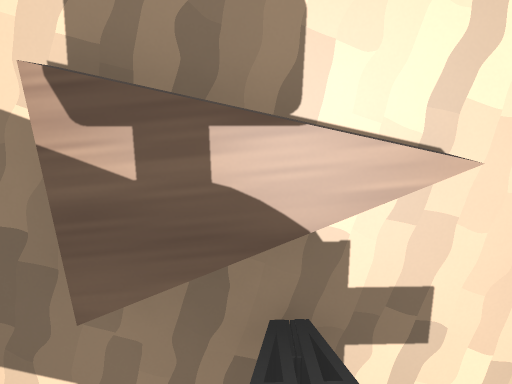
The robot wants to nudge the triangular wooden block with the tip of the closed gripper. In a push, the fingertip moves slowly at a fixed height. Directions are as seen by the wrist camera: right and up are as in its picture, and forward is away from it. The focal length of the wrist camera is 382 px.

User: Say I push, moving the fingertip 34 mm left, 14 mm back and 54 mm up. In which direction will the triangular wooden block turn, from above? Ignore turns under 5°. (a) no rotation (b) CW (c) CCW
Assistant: b

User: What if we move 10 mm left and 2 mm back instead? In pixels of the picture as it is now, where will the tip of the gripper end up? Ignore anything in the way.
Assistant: (249, 350)
